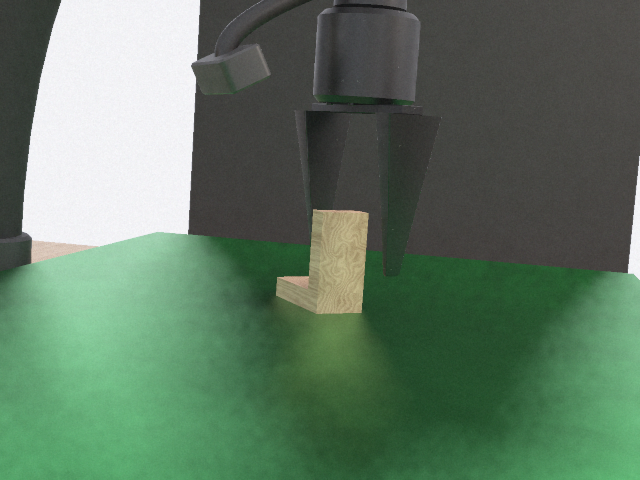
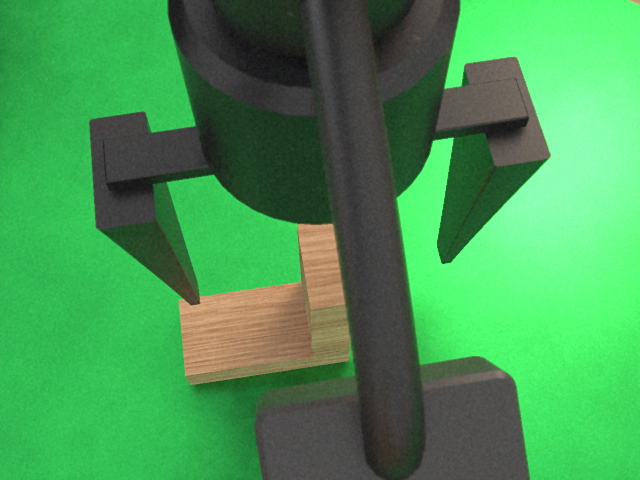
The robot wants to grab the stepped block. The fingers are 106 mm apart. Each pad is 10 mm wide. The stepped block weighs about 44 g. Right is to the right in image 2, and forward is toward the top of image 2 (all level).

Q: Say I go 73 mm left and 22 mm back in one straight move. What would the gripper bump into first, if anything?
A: The stepped block
